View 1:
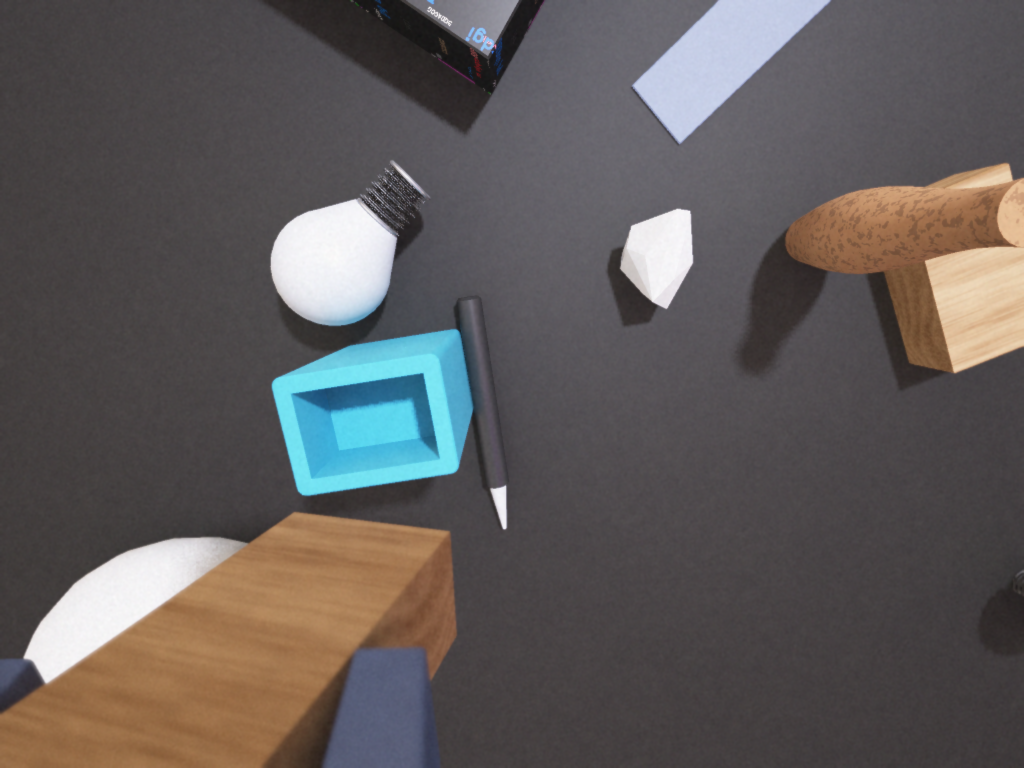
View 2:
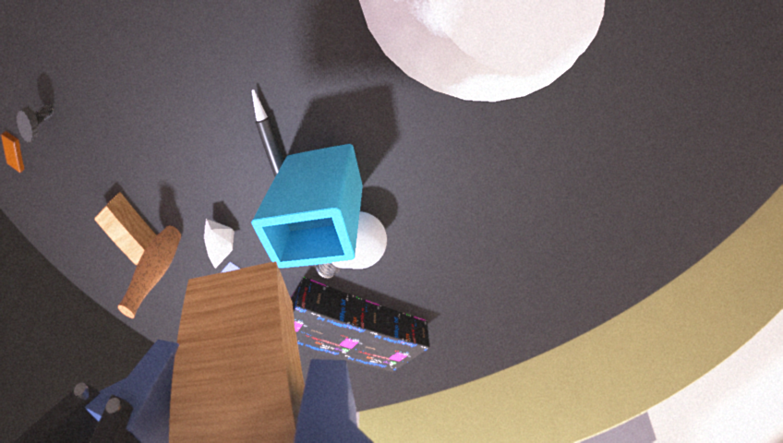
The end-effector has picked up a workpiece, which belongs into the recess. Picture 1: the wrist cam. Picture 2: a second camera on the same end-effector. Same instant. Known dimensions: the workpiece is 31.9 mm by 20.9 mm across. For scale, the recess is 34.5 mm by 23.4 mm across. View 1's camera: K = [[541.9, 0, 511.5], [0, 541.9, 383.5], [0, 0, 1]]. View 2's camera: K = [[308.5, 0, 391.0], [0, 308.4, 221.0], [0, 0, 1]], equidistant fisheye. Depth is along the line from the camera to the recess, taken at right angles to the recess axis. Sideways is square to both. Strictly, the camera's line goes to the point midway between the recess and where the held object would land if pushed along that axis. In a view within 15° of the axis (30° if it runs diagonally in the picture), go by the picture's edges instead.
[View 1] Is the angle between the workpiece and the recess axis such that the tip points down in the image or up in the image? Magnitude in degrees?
3° up
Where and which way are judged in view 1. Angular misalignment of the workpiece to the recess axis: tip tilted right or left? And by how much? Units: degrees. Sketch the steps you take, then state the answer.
Tip at (375, 570)
30 mm back along its center line: (261, 692)
If it were straight, that would be at (322, 691)
The difference has a component of 65.6 px left
At about 7.47 px/mm, that's 65.6 / 7.47 = 8.8 mm
Its back end leans asin(8.8 / 30) = 17° that way, so its tip points right
Answer: 17° right
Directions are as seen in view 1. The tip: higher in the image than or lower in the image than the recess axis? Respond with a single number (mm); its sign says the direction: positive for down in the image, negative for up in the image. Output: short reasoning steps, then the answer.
Tip at (375, 570), recess at (366, 426)
Gap along the axis ≈ 42.8 mm
Pushed straight in, it lands at (414, 484)
Its miss has a component of 57.5 px down in the image
Scale that way ≈ 3.65 px/mm
Offset = 57.5 / 3.65 = 15.8 mm
Answer: 15.8
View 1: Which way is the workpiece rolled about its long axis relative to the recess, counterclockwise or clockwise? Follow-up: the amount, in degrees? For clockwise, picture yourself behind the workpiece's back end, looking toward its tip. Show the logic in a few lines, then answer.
Across its tip, its midline runs from (305, 559) to (451, 582)
Matched to the recess, that would run from (307, 569) to (450, 572)
So it's rolled about 8° clockwise
Answer: 8° clockwise
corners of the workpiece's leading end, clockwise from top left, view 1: (299, 513), (448, 532), (454, 629), (311, 604)
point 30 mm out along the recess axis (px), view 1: (329, 467)
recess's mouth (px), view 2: (303, 241)
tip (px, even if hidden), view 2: (241, 290)
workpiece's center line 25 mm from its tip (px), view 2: (240, 351)
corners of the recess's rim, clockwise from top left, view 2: (261, 226), (331, 216), (345, 255), (280, 262)
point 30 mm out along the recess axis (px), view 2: (290, 292)
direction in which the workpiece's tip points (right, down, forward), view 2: [-0.31, -0.56, 0.77]
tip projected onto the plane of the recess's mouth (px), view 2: (272, 214)
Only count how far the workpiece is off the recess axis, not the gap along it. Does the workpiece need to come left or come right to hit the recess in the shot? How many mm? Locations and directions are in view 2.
Right, 17.6 mm
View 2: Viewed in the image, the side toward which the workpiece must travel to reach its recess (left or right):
Right
